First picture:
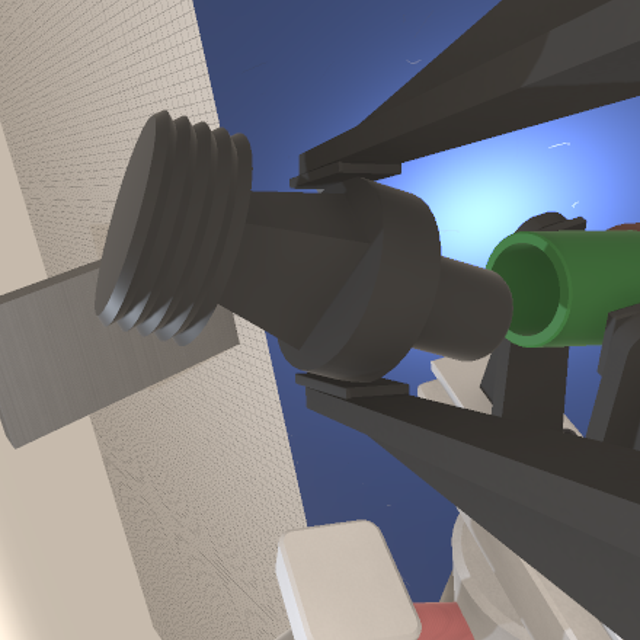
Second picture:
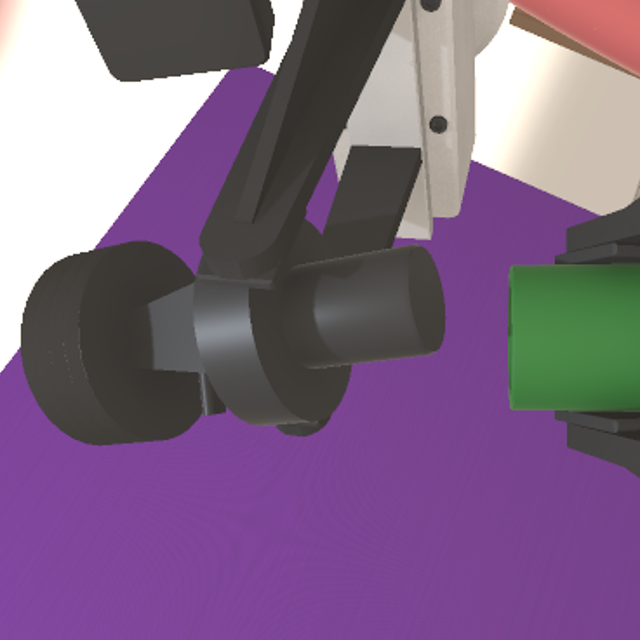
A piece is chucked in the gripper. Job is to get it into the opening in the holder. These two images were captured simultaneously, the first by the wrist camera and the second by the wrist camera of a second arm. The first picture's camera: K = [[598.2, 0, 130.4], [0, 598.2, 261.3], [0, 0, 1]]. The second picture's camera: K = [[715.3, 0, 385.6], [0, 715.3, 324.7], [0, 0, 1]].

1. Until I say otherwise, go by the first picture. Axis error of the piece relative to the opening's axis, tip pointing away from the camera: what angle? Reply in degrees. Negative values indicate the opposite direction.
4
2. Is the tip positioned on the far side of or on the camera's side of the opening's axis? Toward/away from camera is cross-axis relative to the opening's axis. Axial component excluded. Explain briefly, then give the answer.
The first picture: tip at [476, 315], opening at [521, 289]
The second picture: tip at [428, 298], opening at [509, 337]
Let g be the gap along the axis, d the offset away from the first picture's camera, and s the offset downward in the first picture
s ≈ 5.1 mm
In the first picture it looks 7.8 mm out along the axis: 0.77 g + 0.63 d - 0.01 s = 7.8
In the second picture it looks 13.5 mm out along the axis: 1.0 g - 0.02 d - 0.02 s = 13.5
Solving: g = 13.5 mm, d = -4.1 mm
Final answer: Camera's side
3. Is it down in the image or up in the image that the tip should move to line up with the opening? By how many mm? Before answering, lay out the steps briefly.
Tip at [476, 315], opening at [521, 289]
Gap along the axis ≈ 13.5 mm
Pushed straight in, it lands at [539, 314]
Its miss has a component of 25.5 px down in the image
Scale that way ≈ 4.95 px/mm
Offset = 25.5 / 4.95 = 5.2 mm
Final answer: Up, 5.2 mm
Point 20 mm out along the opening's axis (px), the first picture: [430, 291]
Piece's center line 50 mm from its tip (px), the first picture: [241, 249]
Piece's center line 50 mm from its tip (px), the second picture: [186, 335]
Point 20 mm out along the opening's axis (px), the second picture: [390, 337]
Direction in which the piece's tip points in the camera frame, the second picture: [0.92, -0.13, -0.38]
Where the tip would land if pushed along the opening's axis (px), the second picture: [510, 298]
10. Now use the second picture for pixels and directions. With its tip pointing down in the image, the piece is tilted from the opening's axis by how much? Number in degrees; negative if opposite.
-7
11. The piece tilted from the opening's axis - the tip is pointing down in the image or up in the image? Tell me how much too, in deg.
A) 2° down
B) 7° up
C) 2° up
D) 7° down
B
